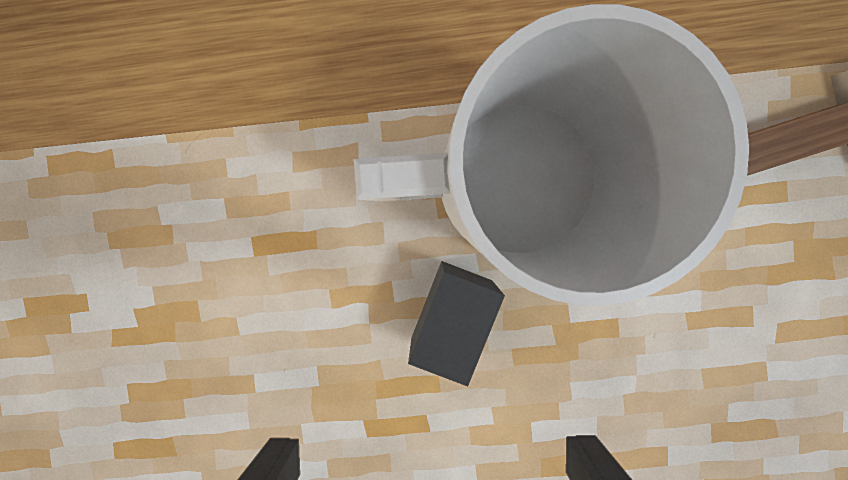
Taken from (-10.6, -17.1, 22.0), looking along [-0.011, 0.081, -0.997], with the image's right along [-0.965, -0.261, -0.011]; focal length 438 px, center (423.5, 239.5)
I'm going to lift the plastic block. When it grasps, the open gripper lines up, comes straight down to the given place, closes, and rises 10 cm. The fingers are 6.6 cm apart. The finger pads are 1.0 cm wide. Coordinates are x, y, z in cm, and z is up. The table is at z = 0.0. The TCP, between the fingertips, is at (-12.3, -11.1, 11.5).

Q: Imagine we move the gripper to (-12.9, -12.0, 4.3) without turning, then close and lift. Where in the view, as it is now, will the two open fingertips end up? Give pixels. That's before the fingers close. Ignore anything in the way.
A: (370, 339) and (530, 337)

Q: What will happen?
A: The fingers miss it, and close on air.

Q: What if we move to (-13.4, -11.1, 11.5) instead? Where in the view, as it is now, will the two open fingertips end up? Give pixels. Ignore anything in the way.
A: (343, 467) and (608, 465)

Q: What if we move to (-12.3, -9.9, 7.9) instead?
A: (323, 426) and (521, 424)

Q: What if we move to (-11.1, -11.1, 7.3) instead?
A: (302, 377) and (493, 375)

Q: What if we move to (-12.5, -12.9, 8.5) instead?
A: (347, 351) and (556, 349)
